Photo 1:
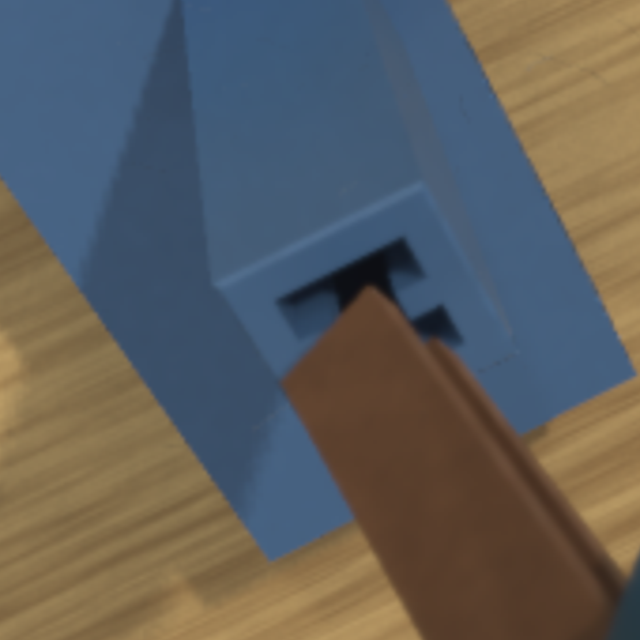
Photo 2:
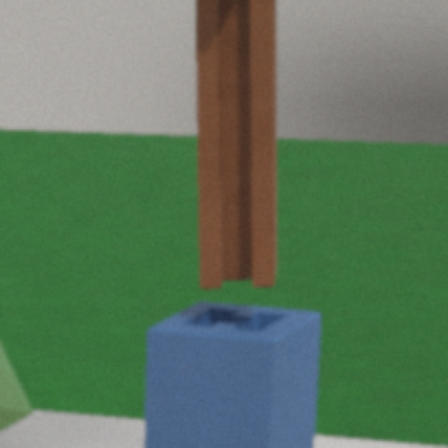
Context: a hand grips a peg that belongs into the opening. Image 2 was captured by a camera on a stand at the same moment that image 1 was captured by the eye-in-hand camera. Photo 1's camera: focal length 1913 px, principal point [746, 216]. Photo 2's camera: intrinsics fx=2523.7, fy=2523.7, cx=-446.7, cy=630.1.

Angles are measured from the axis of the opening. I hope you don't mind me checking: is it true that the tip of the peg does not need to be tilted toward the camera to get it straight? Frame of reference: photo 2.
No
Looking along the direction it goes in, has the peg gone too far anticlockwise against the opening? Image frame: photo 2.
Yes
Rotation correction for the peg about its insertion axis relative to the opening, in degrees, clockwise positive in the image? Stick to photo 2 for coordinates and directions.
+18
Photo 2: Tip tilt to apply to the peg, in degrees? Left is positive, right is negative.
+3°
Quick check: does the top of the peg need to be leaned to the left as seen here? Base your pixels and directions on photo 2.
No.
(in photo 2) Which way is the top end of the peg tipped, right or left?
It's tipped left.
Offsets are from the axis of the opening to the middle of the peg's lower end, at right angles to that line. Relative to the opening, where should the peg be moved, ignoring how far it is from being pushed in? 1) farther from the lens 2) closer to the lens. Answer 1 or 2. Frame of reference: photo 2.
2
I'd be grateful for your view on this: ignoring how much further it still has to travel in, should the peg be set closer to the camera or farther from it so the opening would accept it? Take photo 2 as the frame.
closer
